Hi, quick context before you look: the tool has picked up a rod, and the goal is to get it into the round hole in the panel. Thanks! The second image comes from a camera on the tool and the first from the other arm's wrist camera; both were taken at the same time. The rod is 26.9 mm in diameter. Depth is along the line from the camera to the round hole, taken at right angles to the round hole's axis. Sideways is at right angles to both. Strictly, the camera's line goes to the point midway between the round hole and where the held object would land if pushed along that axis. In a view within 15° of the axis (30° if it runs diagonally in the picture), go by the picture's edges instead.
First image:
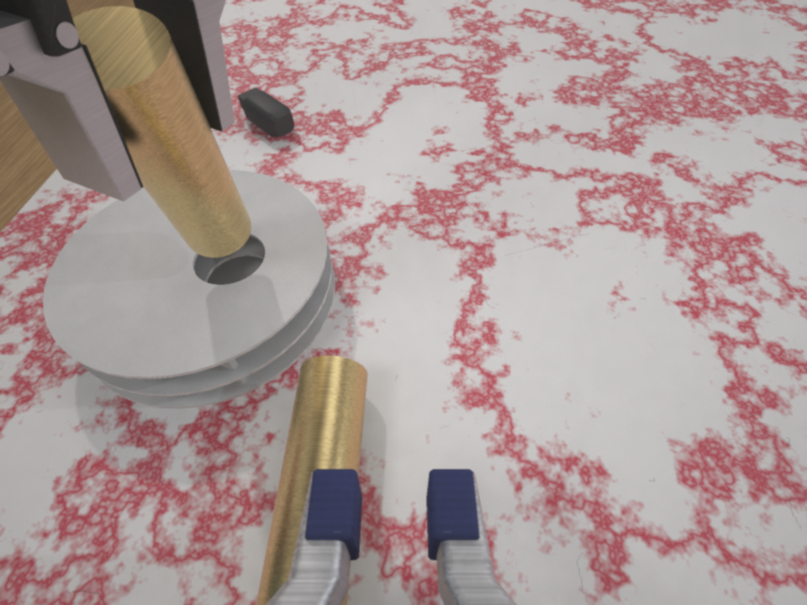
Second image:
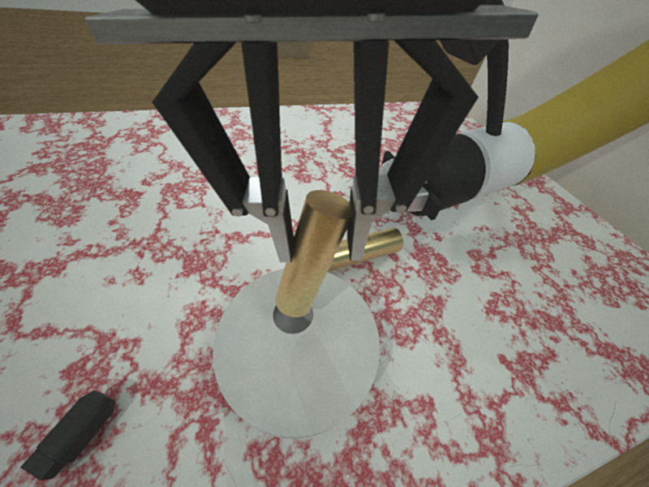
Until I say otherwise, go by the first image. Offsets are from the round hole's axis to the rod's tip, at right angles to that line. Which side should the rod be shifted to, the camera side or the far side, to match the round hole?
The far side, 1.2 mm.
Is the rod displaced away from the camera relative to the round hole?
No
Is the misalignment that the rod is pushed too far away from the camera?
No
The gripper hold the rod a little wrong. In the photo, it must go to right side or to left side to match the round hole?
Left side
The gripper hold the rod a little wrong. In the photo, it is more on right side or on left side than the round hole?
Right side
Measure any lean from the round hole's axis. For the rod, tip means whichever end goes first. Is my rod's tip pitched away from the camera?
Yes.
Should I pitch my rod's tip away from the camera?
No.
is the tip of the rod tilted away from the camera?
yes
